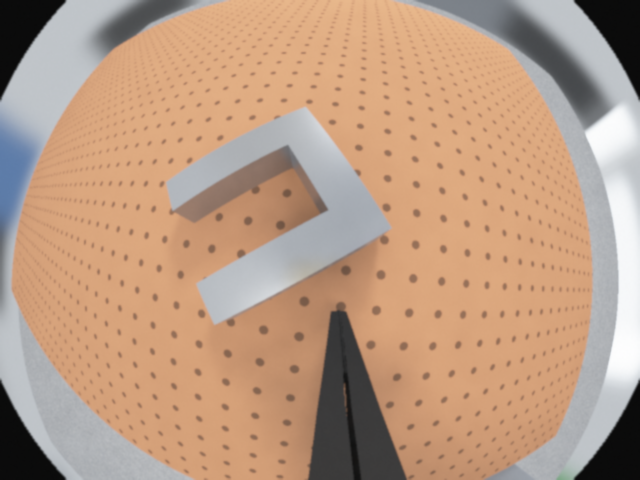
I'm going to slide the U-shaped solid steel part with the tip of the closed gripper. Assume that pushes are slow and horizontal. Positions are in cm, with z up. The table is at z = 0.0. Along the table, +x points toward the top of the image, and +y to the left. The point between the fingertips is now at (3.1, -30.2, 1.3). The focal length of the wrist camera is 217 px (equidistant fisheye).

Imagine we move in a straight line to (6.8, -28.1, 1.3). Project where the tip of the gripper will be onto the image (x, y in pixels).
(299, 246)

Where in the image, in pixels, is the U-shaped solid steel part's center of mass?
(276, 201)

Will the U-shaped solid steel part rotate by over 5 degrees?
No.
